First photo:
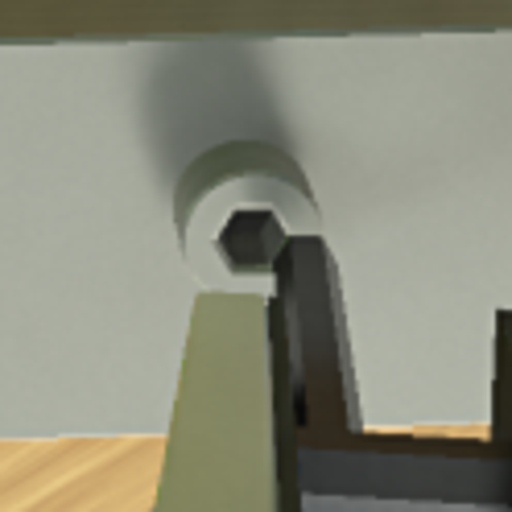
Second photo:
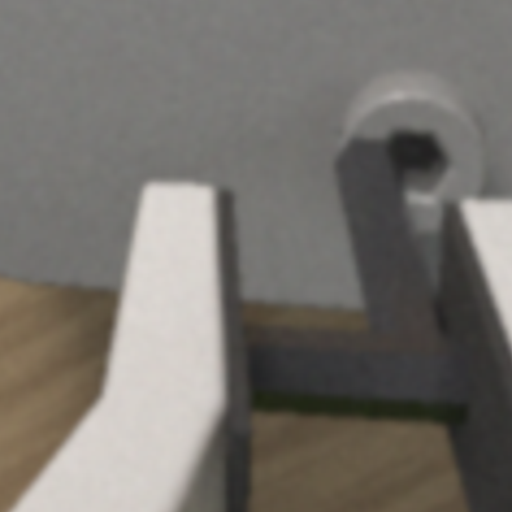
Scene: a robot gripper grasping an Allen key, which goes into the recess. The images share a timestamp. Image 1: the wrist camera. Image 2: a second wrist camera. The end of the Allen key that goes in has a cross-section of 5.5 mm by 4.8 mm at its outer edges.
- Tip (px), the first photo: [305, 261]
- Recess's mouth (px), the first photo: [253, 239]
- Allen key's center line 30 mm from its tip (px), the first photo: [325, 435]
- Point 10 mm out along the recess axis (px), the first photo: [270, 295]
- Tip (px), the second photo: [365, 163]
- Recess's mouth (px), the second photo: [413, 165]
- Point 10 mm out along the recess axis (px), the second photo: [414, 207]
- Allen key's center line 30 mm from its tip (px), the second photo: [411, 339]
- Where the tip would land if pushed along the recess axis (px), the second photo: [365, 153]
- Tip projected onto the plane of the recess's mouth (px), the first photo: [300, 247]

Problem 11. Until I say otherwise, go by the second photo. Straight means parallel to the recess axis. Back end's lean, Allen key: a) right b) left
a

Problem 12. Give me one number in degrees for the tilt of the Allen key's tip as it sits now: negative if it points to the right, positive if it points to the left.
+7.1°

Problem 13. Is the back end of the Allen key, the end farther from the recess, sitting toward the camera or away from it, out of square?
Away from it

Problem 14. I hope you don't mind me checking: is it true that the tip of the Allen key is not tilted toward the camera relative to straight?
No

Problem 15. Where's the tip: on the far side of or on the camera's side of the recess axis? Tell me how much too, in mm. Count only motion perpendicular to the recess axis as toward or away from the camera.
Camera's side, 0.8 mm

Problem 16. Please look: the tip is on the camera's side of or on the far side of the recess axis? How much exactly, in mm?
Camera's side, 0.8 mm

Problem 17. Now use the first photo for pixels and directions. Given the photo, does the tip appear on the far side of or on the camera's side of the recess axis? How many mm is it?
Far side, 2.0 mm

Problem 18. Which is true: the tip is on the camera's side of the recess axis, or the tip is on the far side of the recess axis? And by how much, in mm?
Far side, 2.0 mm
